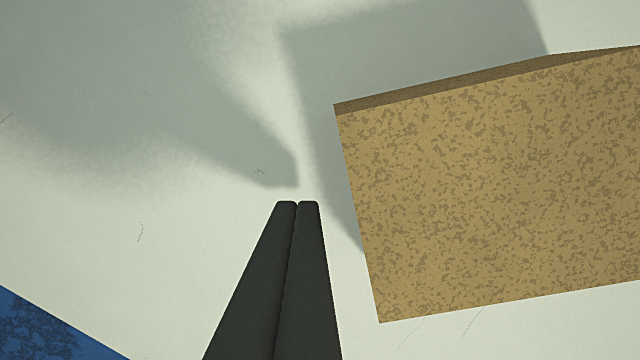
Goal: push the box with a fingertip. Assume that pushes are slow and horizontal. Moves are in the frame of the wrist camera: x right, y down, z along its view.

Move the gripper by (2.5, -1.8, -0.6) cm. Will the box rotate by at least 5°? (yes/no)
yes

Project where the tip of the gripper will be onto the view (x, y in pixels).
(376, 157)

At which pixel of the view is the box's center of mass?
(469, 180)
